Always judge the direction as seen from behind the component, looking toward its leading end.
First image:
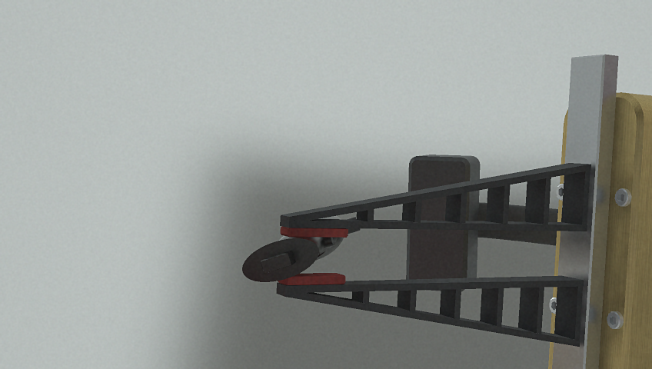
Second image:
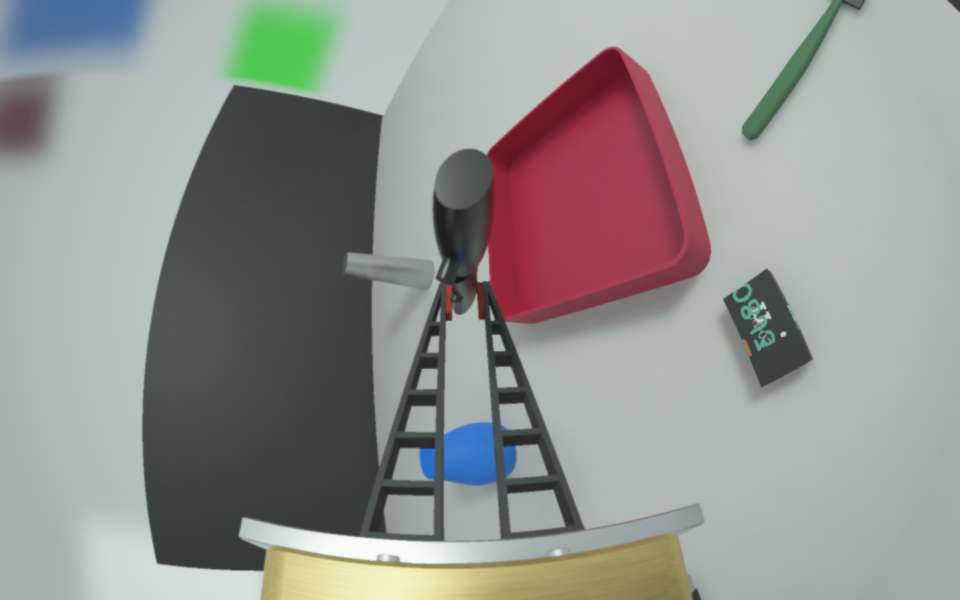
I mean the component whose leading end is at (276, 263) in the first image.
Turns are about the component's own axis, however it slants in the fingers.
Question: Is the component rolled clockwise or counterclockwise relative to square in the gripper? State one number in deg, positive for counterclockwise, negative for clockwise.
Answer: -21
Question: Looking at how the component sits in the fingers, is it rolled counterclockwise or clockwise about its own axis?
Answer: Clockwise
